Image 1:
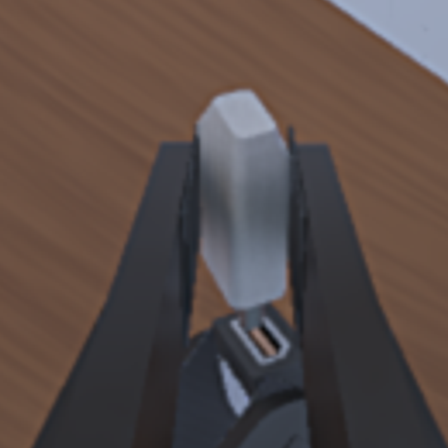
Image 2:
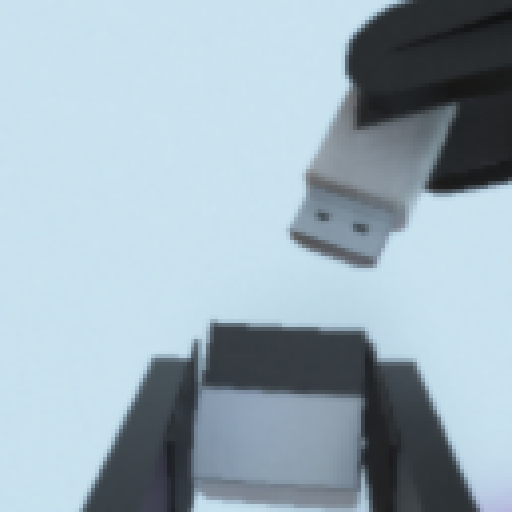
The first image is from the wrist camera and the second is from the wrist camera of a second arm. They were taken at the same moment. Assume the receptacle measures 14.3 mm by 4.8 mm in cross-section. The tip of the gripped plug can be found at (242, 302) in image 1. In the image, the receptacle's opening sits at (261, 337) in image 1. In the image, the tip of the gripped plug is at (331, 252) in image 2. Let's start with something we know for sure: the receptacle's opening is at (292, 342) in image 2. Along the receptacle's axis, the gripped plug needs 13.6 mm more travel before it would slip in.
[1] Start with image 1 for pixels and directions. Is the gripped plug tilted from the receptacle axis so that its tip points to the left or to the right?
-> Left
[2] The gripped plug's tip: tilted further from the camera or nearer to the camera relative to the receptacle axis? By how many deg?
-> 17° further
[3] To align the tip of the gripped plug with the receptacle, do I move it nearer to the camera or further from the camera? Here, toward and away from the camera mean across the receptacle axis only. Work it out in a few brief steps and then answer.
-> Image 1: tip at (242, 302), receptacle at (261, 337)
Image 2: tip at (331, 252), receptacle at (292, 342)
Let g be the gap along the axis, d the offset away from image 1's camera, and s the offset to the right in image 1
s ≈ -2.4 mm
In image 1 it looks 7.2 mm out along the axis: 0.79 g + 0.61 d + 0.01 s = 7.2
In image 2 it looks 4.4 mm across the axis (right is positive): -0.92 d + 0.4 s = 4.4
Solving: g = 13.6 mm, d = -5.8 mm
=> Further
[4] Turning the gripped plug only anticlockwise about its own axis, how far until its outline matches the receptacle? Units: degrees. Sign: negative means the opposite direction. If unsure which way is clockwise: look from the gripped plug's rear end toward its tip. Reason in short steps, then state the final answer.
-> Across its tip, its midline runs from (230, 305) to (253, 298)
Matched to the receptacle, that would run from (230, 305) to (253, 298)
So it's rolled about 0°
=> 0
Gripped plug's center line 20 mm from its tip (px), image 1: (242, 232)
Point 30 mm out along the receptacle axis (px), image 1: (239, 212)
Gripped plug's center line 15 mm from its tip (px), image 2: (368, 174)
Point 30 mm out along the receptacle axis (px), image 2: (309, 172)
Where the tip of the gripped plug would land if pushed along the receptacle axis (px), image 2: (323, 334)
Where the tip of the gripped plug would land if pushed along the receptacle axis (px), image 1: (252, 356)
